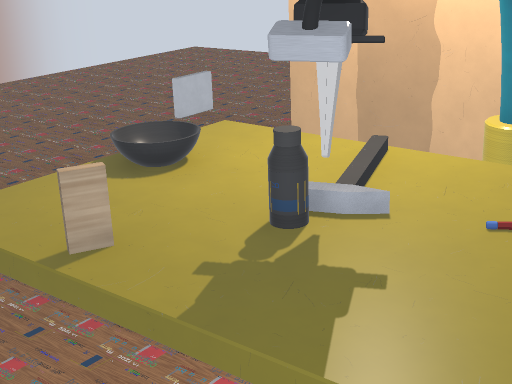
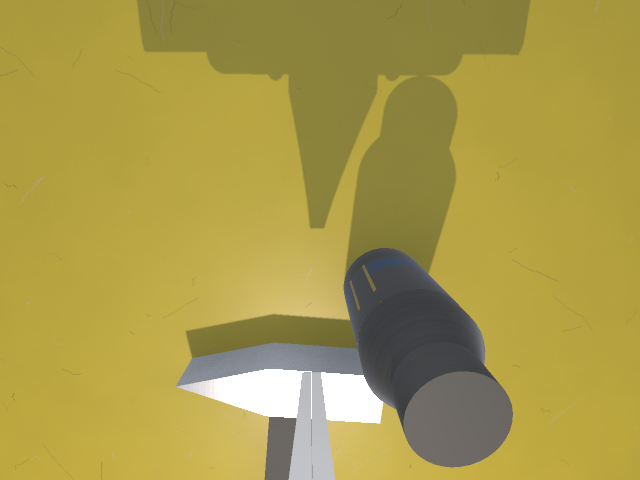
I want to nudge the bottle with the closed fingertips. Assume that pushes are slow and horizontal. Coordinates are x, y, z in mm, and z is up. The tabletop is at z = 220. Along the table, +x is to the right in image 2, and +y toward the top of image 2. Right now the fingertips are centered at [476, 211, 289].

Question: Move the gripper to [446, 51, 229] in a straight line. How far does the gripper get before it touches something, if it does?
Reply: About 139 mm

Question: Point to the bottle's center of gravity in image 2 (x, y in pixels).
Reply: [404, 324]
